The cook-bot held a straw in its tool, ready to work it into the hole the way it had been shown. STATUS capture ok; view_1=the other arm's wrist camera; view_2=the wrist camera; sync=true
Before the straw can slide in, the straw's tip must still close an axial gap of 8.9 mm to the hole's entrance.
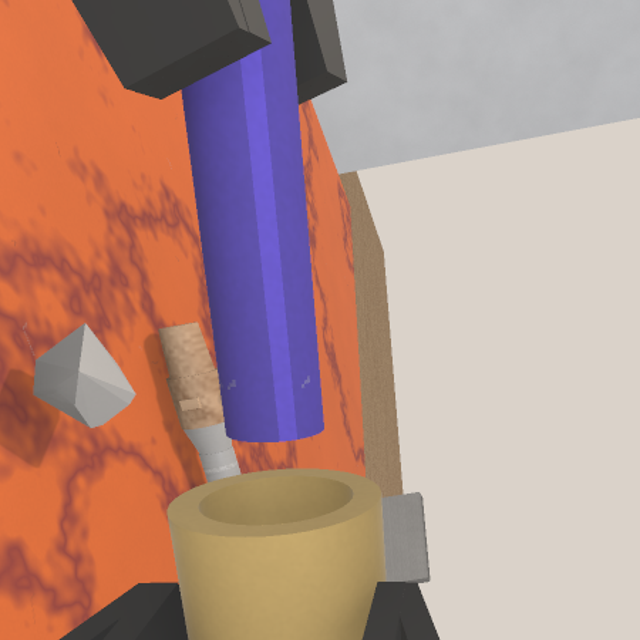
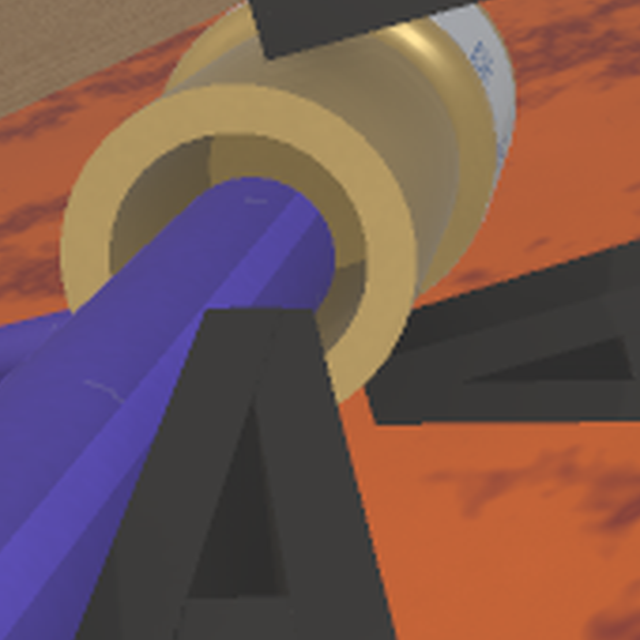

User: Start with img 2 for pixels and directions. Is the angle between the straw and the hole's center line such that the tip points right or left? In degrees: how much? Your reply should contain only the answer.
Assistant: 0°
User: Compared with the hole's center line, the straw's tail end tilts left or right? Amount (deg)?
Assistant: 0°
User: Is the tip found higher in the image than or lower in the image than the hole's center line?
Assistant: higher
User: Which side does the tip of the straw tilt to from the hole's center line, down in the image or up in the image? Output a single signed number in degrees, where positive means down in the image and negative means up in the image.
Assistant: 0
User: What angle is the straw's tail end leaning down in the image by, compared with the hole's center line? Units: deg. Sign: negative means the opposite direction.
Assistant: 0
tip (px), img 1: (275, 430)
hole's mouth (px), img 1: (277, 498)
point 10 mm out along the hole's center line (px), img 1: (268, 413)
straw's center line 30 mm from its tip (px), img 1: (242, 115)
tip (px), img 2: (253, 257)
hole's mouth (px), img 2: (238, 259)
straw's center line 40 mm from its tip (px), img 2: (57, 500)
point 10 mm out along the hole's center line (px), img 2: (204, 300)
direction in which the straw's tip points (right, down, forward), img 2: [0.00, -0.13, 0.99]
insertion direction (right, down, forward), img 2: [0.00, -0.14, 0.99]
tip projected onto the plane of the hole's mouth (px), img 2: (280, 224)
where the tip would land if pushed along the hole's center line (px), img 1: (284, 508)
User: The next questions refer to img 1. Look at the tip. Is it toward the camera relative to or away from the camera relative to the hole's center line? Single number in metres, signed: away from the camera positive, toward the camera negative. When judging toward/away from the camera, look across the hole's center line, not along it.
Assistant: -0.004
